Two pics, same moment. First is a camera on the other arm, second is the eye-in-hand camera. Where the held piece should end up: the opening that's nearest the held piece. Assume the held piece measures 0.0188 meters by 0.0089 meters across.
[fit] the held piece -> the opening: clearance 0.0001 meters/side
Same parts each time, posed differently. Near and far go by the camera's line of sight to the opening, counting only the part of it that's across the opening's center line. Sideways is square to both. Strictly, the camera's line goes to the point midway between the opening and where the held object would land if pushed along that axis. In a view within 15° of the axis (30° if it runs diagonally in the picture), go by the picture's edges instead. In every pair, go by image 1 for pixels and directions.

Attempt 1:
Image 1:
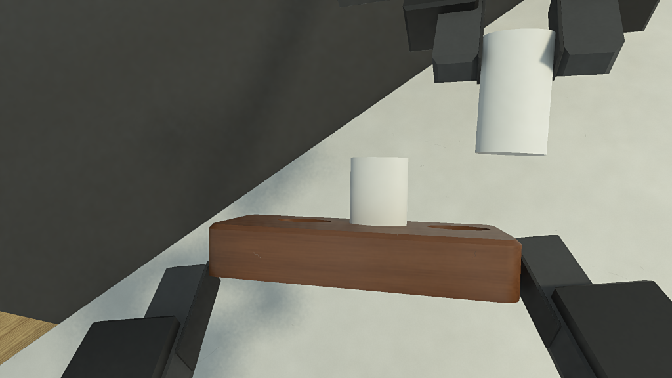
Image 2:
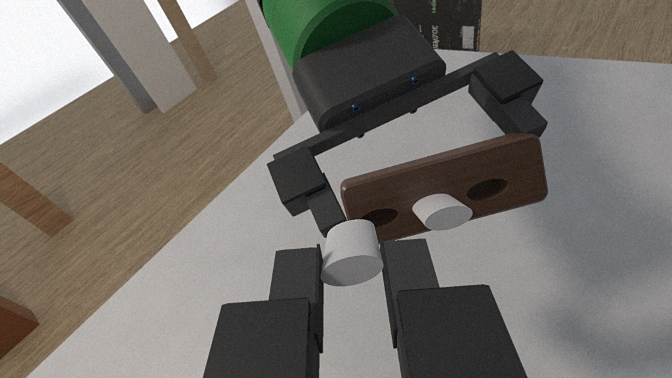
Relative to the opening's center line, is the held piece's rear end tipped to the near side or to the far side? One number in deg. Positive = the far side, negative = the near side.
1.1

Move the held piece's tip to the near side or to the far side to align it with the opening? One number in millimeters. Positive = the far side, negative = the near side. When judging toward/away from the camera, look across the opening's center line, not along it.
2.8

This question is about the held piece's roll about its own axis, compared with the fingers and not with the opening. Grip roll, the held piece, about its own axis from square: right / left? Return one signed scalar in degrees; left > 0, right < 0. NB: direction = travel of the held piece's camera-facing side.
-9.6

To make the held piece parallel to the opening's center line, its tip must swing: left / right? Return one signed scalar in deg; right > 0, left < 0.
1.9

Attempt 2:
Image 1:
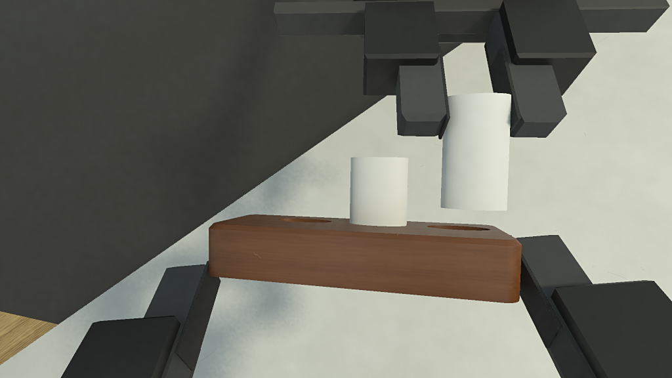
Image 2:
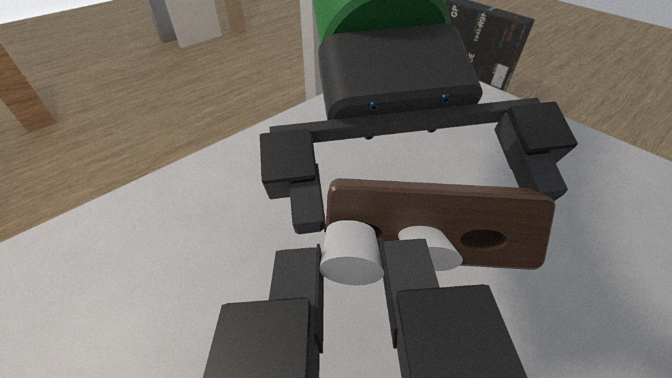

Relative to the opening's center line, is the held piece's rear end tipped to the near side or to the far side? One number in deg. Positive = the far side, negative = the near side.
0.1

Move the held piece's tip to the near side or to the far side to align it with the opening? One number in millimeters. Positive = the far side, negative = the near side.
2.2

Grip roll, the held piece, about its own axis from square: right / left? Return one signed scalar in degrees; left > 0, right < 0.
10.1

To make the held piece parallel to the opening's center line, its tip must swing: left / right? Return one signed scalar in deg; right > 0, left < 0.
0.1

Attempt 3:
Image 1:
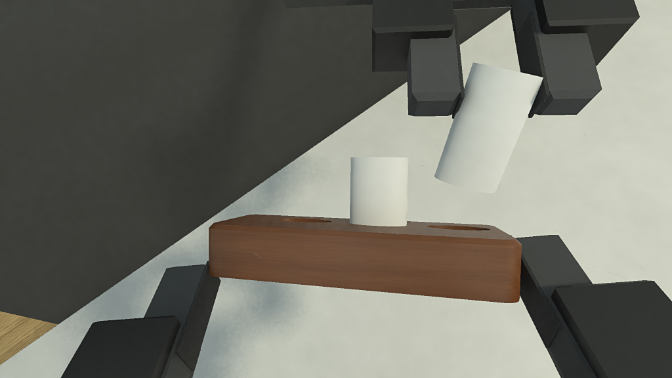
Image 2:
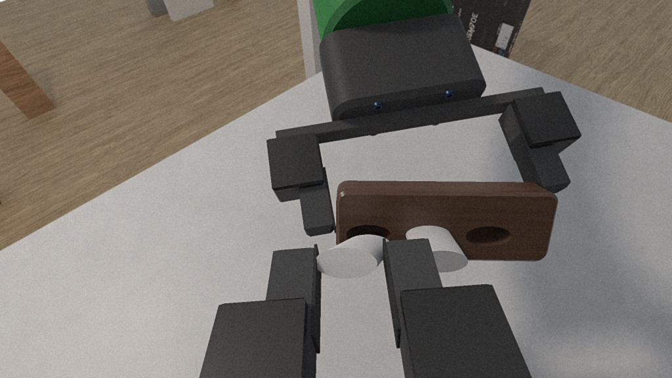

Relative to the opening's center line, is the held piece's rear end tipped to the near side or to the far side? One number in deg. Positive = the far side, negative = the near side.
-16.4

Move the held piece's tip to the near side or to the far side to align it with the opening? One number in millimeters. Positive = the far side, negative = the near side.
1.5

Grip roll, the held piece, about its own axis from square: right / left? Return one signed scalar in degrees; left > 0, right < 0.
2.4

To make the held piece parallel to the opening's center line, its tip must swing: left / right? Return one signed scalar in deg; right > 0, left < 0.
17.1
